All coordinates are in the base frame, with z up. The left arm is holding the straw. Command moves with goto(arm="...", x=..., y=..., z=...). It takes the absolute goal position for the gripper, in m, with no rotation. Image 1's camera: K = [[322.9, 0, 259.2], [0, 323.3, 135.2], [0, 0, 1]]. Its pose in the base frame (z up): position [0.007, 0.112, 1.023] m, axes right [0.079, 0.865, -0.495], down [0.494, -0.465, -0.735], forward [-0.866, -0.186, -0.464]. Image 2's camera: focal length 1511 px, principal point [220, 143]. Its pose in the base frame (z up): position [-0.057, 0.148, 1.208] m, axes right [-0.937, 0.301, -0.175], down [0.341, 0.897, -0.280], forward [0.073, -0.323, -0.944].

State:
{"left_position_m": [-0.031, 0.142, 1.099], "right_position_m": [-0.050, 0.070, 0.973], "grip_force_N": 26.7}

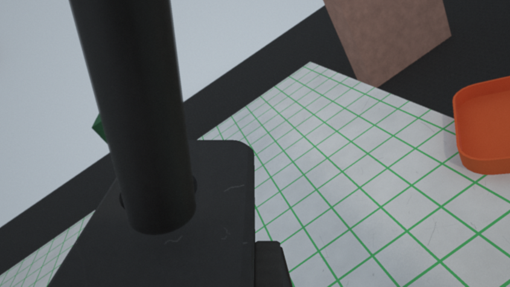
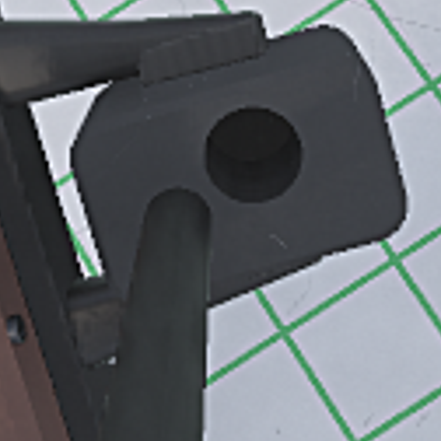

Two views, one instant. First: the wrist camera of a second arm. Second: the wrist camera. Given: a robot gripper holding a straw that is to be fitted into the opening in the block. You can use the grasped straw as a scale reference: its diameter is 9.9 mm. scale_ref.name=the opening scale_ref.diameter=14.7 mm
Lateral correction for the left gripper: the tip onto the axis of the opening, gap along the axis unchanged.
goto(arm="left", x=-0.044, y=0.139, z=1.101)
